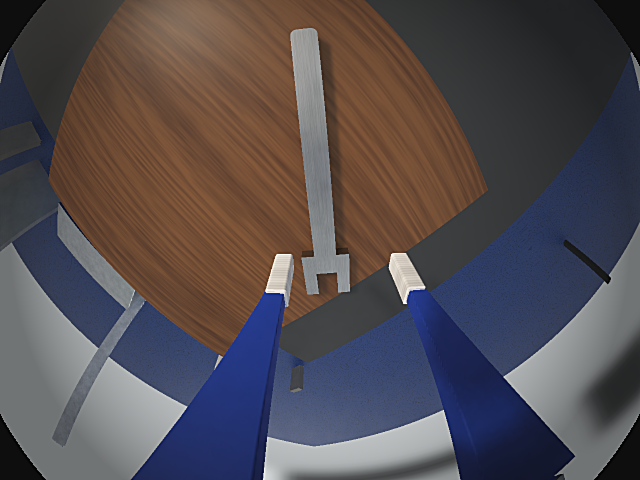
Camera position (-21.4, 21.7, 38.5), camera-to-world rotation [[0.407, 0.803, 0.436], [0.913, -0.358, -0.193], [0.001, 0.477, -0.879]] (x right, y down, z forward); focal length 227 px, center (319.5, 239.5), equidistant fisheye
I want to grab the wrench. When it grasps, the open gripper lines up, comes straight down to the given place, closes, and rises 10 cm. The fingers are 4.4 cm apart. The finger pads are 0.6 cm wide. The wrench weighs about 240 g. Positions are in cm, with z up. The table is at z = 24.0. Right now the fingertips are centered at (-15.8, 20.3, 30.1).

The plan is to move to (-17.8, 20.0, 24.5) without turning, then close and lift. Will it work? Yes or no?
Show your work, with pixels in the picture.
Open fingertips: (284, 190) and (353, 190)
Their height above the table: 0.5 cm
Way in: clear.
The fingers overlap it by 0.4 cm from their tips.
Width at the pads: 1.5 cm
Once gripped, the pads press on it about 5° from head-on.
Weight: about 240 g
Center of mass: (319, 187), 0.2 cm horizontally from the middle of where it's gripped
The pads can hold that.
Answer: Yes

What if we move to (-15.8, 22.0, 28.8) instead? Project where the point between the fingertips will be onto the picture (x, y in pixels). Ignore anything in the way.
(373, 234)

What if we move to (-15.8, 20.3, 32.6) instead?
(348, 299)
